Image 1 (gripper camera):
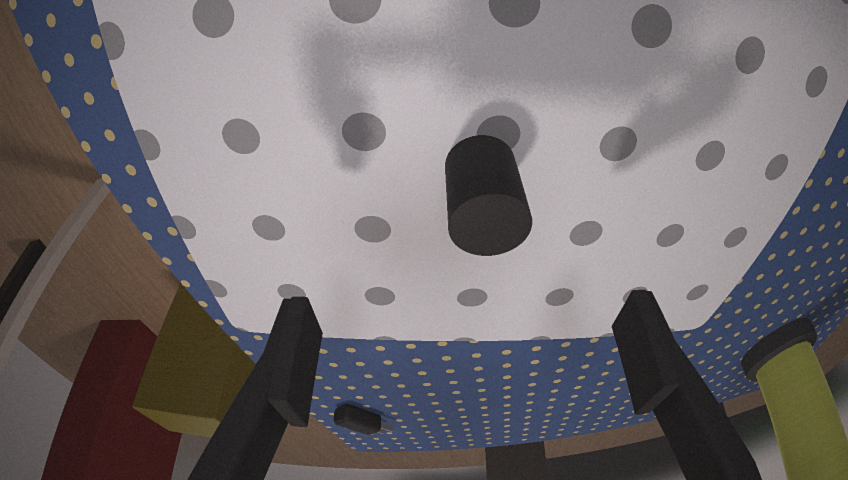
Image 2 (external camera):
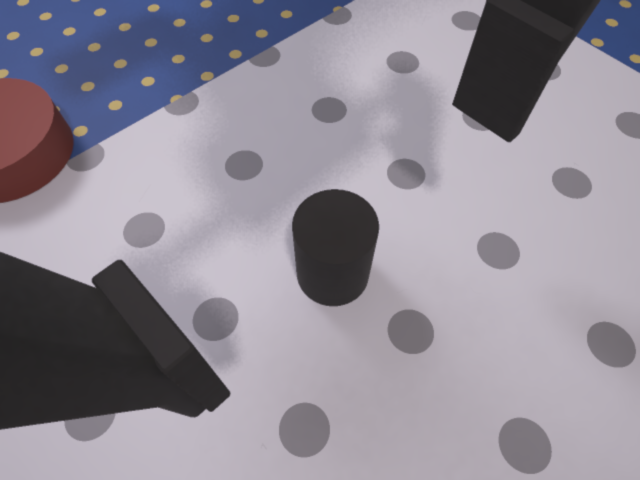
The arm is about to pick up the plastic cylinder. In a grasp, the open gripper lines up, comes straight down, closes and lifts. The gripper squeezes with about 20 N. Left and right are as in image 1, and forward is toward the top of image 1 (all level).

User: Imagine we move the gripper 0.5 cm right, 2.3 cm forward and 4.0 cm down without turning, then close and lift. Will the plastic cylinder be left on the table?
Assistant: No.

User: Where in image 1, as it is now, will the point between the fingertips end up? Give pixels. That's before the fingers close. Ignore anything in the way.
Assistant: [486, 181]
